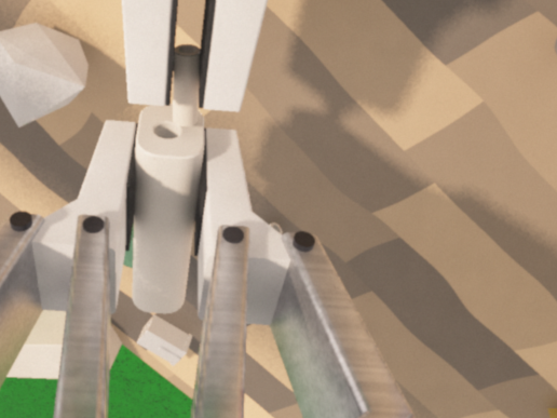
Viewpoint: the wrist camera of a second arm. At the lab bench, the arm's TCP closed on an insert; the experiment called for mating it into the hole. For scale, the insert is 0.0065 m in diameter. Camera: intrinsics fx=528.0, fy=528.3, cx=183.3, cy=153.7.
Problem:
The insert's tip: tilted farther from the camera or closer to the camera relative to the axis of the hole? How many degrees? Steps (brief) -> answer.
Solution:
If it were straight, the insert would be seen about 55° from end-on
It's seen about 56° from end-on
Its tail end leans 56 - 55 = 1° farther from the camera, so its tip points closer to the camera
So: closer, 1°
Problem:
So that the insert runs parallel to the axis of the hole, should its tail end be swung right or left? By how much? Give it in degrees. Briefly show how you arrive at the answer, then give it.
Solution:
Tip at (185, 119)
10 mm back along its center line: (186, 85)
If it were straight, that would be at (188, 86)
The difference has a component of 2.1 px left
At about 4.04 px/mm, that's 2.1 / 4.04 = 0.5 mm
Its tail end leans asin(0.5 / 10) = 3° that way, so its tip points right
So: right, 3°
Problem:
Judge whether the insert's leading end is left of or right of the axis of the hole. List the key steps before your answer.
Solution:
Tip at (185, 119), hole at (167, 129)
Gap along the axis ≈ 2.0 mm
Pushed straight in, it lands at (184, 125)
Its miss has a component of 16.8 px right
Scale that way ≈ 3.85 px/mm
Offset = 16.8 / 3.85 = 4.4 mm
So: right
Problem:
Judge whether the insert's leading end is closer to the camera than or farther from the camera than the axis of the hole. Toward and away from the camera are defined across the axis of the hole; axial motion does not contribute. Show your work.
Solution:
Tip at (185, 119), hole at (167, 129)
Gap along the axis ≈ 2.0 mm
Pushed straight in, it lands at (184, 125)
Its miss has a component of 5.7 px farther from the camera
Scale that way ≈ 2.28 px/mm
Offset = 5.7 / 2.28 = 2.5 mm
So: farther
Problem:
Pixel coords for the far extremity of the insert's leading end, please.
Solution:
(185, 112)
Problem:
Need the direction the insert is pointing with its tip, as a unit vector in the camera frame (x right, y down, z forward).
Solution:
[-0.02, 0.79, 0.61]
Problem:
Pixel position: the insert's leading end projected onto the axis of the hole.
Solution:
(167, 123)
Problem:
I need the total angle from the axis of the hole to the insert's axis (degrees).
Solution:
3°
